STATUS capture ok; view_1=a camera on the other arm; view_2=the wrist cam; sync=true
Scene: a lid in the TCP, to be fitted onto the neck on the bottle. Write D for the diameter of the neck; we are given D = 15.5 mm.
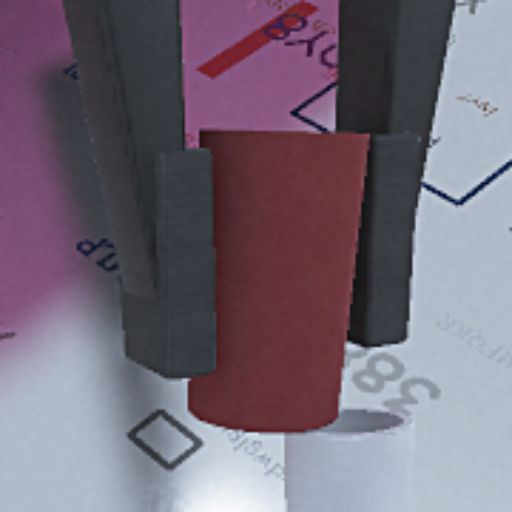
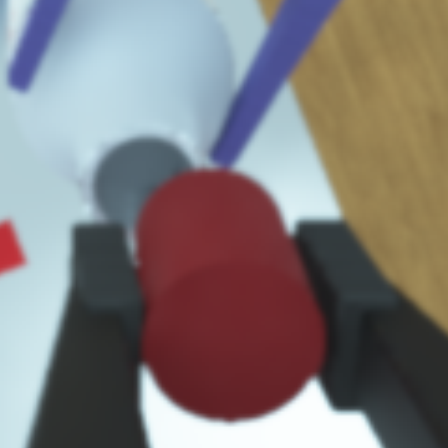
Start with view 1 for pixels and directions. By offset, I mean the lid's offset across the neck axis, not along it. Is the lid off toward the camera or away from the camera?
away from the camera
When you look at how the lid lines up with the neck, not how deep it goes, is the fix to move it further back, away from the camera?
No
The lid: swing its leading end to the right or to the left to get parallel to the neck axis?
Right
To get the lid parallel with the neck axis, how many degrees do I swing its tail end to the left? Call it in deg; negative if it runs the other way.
5.6
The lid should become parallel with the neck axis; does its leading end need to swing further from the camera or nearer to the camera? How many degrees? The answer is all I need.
3.1° nearer
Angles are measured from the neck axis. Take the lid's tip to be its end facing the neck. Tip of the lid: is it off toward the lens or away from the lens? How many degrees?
Away from the lens, 3.1°
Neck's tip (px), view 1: (349, 421)
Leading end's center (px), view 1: (262, 412)
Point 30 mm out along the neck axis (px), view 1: (352, 150)
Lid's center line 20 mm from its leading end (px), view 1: (275, 242)
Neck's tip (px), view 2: (144, 184)
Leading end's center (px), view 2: (209, 238)
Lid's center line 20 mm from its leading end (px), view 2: (223, 301)
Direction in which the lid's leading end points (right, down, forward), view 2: [0.09, -0.38, 0.92]
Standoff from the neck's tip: 0.11 cm
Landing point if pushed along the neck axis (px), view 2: (208, 234)
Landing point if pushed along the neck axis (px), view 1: (262, 421)
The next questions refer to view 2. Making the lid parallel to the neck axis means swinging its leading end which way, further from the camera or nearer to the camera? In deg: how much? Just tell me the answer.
6.2° nearer
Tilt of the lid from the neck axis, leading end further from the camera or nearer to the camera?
Further
